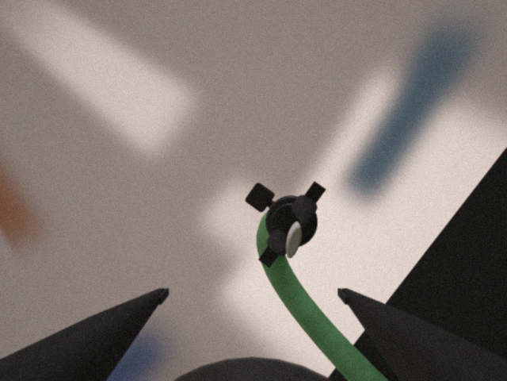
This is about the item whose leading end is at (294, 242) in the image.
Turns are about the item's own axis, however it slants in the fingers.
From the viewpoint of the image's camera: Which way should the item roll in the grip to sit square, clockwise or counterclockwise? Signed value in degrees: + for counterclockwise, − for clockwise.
-18

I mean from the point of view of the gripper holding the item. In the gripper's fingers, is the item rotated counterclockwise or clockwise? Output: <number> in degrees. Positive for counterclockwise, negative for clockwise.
-18
